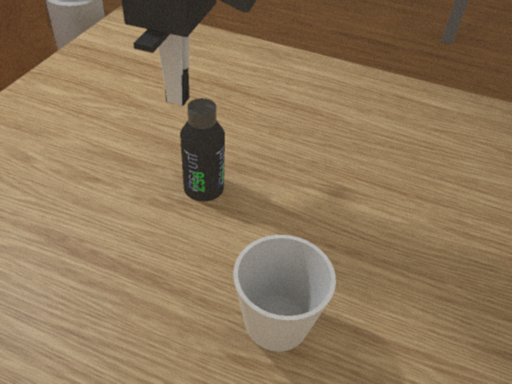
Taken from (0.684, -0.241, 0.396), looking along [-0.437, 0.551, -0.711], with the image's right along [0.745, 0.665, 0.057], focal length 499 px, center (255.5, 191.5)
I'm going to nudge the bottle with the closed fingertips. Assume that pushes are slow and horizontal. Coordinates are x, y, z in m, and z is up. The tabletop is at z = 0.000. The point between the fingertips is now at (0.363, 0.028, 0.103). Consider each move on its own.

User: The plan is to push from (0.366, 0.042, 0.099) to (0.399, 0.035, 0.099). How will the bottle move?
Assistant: It starts to tip over.

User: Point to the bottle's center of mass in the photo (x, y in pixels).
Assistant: (203, 155)

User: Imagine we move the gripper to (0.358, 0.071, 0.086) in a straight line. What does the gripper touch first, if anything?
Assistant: Nothing

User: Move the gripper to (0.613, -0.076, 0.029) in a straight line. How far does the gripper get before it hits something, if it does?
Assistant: About 0.010 m

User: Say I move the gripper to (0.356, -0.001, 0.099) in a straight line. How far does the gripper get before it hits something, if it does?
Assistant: All the way

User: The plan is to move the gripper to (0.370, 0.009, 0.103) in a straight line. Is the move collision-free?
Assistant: Yes
